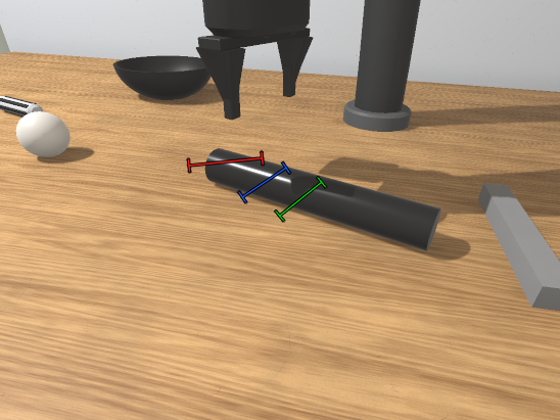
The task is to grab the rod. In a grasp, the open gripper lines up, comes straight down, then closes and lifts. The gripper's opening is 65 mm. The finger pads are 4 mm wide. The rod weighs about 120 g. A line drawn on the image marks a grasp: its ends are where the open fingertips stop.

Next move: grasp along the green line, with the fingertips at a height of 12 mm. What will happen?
It's held firmly, and lifts cleanly.
